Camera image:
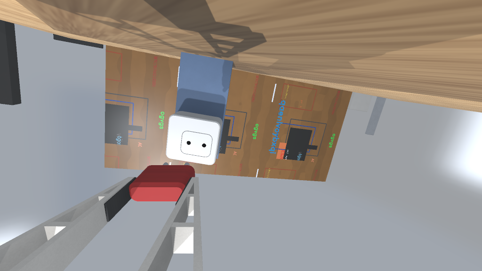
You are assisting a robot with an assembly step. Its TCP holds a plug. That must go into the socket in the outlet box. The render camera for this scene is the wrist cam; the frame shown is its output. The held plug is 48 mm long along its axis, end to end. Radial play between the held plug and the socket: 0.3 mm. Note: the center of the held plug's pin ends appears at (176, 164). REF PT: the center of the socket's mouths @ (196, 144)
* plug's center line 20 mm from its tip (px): (169, 174)
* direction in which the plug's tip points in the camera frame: [0.00, -0.30, 0.96]
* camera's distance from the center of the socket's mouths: 26.8 cm
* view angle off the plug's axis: 30°
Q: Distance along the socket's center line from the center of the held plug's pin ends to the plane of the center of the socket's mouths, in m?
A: Can't tell exactly from this far: about 0.0530 to 0.0810 m. A closer look would settle it.
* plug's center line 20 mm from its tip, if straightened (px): (169, 173)
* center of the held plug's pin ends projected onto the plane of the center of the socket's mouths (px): (193, 142)
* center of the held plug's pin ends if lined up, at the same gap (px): (180, 167)
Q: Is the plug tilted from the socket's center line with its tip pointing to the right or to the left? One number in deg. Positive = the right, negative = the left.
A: 0
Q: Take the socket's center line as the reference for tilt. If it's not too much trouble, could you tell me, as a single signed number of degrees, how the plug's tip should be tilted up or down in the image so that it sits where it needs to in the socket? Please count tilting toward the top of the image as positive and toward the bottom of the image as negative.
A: -3°
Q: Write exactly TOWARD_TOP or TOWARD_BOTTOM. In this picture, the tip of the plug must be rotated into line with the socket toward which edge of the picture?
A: TOWARD_BOTTOM
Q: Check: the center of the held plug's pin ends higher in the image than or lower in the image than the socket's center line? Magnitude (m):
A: 0.0027 m higher
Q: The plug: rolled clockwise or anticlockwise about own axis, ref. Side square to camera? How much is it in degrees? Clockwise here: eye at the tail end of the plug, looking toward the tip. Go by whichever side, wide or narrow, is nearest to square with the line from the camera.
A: 35° anticlockwise
